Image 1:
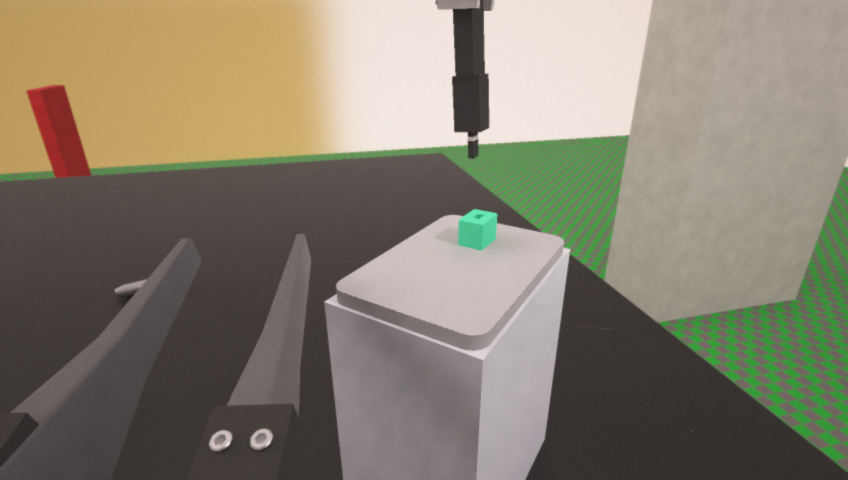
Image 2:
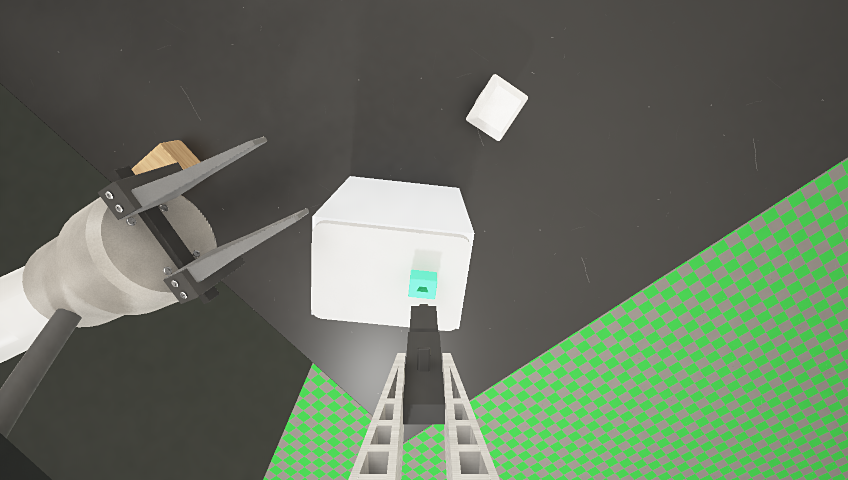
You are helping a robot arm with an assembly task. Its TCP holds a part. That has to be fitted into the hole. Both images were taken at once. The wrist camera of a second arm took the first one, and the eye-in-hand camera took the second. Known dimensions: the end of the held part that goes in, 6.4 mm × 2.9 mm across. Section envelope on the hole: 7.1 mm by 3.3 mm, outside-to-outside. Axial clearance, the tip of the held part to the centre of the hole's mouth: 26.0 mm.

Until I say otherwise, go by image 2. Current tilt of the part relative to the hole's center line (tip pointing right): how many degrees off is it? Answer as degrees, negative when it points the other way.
-0.5
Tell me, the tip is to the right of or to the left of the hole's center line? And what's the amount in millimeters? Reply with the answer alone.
0.7 mm right
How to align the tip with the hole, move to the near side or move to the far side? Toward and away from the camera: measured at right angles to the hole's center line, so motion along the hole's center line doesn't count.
far side
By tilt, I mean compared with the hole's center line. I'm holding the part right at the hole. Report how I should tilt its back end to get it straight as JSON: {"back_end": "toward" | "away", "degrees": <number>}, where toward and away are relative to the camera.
{"back_end": "away", "degrees": 4.3}
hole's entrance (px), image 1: (478, 216)
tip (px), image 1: (472, 157)
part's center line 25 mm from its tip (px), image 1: (471, 96)
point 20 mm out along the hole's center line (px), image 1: (480, 172)
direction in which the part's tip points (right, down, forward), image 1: [0.07, 0.93, 0.36]
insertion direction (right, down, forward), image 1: [0.01, 0.92, 0.40]
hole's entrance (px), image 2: (422, 289)
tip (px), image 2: (423, 306)
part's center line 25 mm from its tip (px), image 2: (423, 330)
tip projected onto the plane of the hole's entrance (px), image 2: (424, 283)
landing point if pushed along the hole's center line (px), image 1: (470, 214)
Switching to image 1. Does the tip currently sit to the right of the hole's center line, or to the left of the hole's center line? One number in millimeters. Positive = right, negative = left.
-3.4
